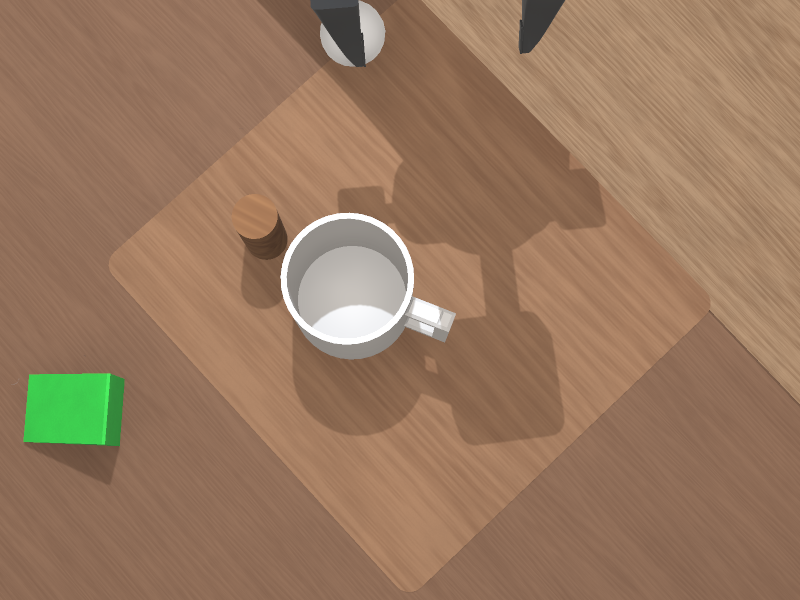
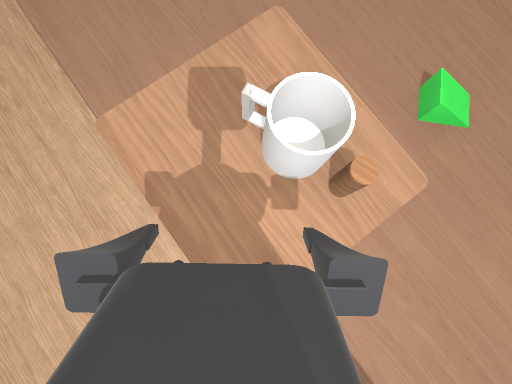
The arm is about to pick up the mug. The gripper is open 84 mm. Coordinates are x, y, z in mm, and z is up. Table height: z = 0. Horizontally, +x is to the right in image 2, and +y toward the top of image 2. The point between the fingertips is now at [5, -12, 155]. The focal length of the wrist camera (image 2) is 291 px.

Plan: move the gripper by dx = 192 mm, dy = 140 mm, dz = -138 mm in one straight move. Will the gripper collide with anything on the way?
Yes.

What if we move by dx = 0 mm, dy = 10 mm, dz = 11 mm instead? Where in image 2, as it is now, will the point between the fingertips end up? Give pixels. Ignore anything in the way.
[230, 211]

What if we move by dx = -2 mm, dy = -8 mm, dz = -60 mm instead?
[232, 244]

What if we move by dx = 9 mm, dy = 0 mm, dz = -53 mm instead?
[246, 233]

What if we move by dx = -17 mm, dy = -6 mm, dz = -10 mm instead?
[204, 240]
